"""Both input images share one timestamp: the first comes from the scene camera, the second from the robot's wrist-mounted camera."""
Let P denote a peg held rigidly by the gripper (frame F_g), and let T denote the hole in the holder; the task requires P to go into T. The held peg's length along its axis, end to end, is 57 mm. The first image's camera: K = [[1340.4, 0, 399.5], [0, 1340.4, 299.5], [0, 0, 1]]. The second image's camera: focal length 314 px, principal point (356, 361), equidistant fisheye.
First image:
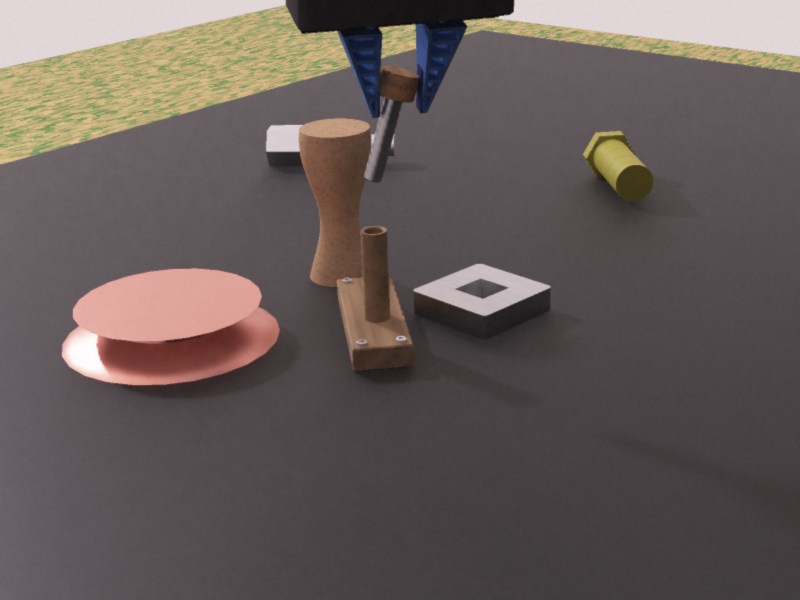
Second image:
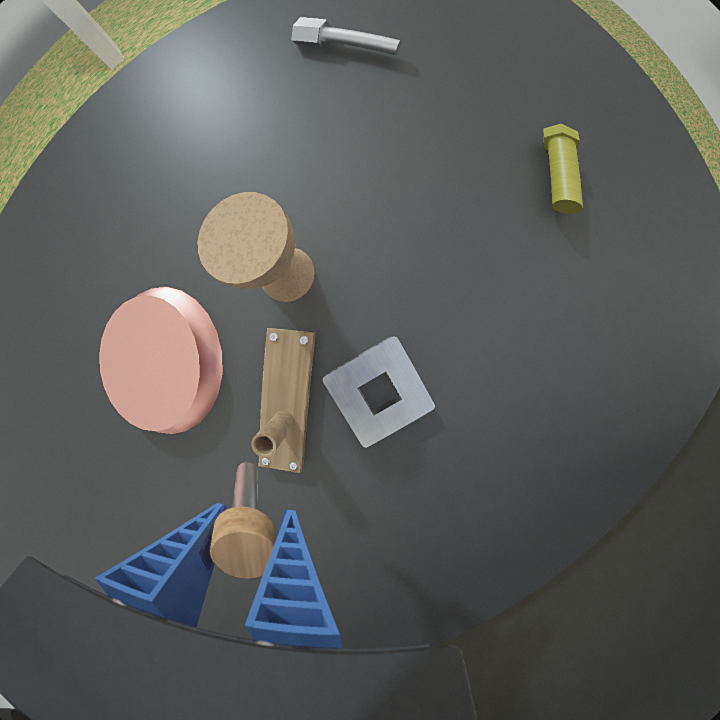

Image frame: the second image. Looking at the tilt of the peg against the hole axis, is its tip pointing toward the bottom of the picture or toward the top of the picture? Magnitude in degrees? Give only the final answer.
2 degrees up

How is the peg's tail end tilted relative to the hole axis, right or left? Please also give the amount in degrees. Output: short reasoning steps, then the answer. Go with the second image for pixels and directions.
Tip at (247, 470)
50 mm back along its center line: (244, 542)
If it were straight, that would be at (198, 534)
The difference has a component of 42.7 px right
At about 2.99 px/mm, that's 42.7 / 2.99 = 14.3 mm
Its tail end leans asin(14.3 / 50) = 17° that way, so its tip points left
So: 17 degrees right

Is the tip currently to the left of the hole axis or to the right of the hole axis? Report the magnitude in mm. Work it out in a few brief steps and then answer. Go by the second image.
Tip at (247, 470), hole at (263, 445)
Gap along the axis ≈ 27.6 mm
Pushed straight in, it lands at (264, 448)
Its miss has a component of 0.2 px right
Scale that way ≈ 1.82 px/mm
Offset = 0.2 / 1.82 = 0.1 mm
So: 0.1 mm right
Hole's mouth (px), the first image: (373, 230)
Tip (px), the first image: (372, 180)
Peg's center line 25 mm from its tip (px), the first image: (384, 133)
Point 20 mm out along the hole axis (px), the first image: (372, 193)
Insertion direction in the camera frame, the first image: [0.03, 0.92, 0.38]
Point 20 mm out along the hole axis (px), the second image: (251, 460)
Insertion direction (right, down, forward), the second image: [0.00, -0.09, 1.00]
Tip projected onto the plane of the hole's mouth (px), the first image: (374, 231)

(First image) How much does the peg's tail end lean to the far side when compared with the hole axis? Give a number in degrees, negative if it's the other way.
+1

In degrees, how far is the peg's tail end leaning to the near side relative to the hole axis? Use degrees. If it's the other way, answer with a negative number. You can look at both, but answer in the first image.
-1
